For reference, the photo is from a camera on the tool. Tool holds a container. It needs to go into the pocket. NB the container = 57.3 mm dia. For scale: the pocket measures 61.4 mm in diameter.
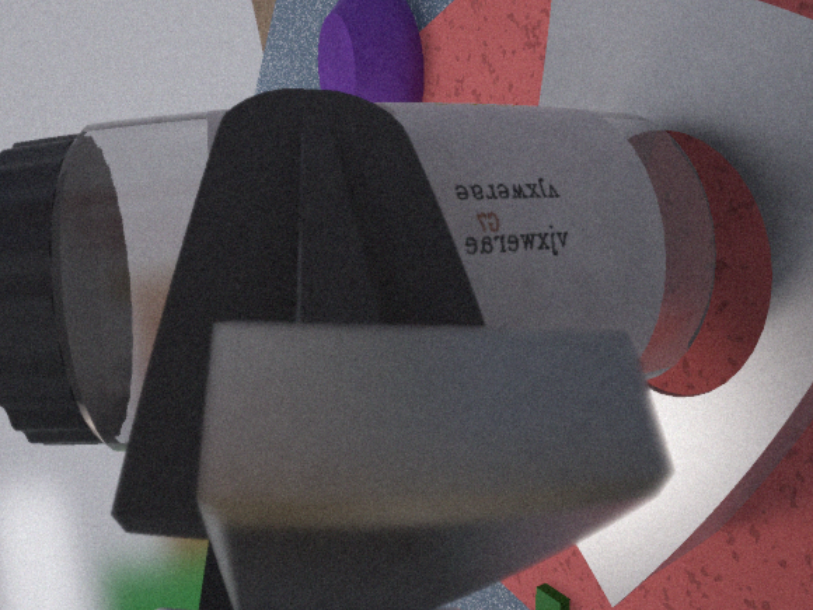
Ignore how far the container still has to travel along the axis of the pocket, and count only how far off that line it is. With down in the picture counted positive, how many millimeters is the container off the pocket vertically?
-5.7 mm
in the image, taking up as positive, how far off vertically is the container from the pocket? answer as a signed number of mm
+5.7 mm
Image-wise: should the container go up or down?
Down
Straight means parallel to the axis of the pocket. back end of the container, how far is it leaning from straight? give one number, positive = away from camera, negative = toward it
+5.1°
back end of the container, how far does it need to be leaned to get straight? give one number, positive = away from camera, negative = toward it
-5.1°
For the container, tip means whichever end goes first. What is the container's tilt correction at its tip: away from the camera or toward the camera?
The tip needs 5.1° away from the camera.
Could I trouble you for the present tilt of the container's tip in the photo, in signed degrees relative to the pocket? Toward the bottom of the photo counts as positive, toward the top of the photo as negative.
+4.3°
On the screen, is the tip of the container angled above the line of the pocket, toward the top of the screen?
No
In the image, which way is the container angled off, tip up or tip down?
Tip down
